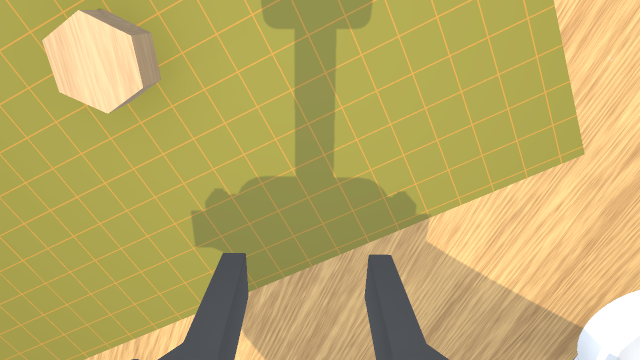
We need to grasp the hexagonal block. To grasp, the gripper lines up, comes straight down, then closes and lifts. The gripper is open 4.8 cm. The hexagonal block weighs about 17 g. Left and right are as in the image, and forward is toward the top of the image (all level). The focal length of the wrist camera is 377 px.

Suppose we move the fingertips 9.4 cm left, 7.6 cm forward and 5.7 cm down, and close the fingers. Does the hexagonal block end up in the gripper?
Yes.
